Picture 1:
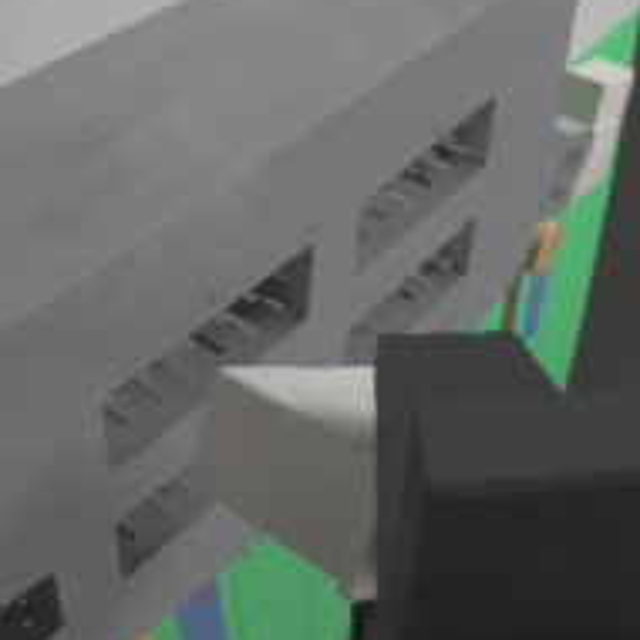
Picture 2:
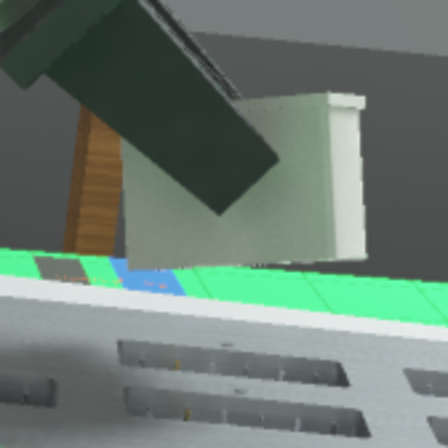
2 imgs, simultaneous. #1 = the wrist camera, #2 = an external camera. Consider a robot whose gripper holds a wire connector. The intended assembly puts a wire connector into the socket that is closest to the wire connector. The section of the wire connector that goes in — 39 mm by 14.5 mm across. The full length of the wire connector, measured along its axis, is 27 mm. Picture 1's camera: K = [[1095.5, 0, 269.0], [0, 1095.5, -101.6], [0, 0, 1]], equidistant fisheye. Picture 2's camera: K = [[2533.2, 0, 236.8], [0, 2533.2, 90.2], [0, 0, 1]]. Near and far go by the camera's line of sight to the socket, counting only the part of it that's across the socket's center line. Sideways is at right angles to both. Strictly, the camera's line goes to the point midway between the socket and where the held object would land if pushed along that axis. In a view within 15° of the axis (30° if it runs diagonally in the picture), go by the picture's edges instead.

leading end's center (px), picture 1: (323, 421)
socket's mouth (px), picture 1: (216, 355)
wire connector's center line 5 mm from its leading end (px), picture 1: (352, 436)
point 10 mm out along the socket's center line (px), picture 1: (276, 393)
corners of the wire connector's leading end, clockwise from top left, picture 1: (214, 365), (439, 365), (411, 463), (183, 483)
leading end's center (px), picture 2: (245, 265)
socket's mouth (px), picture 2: (232, 363)
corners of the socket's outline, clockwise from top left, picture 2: (115, 338), (340, 361), (352, 388), (119, 365)
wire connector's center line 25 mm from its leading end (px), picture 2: (238, 118)
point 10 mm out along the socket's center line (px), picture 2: (240, 307)
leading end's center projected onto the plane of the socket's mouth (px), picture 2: (232, 363)
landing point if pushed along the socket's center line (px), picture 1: (216, 355)
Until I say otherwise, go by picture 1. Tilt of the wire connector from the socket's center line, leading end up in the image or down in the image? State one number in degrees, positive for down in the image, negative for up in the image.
2
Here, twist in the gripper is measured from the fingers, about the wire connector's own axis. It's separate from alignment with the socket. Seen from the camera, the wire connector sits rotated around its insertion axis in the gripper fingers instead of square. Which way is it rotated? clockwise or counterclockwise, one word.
clockwise
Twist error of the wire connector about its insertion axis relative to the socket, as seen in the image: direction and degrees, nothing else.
clockwise 31°
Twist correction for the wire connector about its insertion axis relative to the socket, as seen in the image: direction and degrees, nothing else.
counterclockwise 31°
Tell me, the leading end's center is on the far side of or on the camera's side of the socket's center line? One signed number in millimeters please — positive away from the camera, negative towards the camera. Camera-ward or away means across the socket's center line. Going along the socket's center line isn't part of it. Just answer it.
0.0
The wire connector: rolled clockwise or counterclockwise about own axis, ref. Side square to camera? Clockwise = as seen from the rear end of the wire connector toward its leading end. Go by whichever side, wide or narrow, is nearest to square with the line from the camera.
counterclockwise
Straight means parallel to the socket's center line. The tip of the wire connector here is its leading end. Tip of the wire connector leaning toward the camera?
No
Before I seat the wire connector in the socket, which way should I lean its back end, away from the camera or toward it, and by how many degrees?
Away from the camera, by 18 degrees.
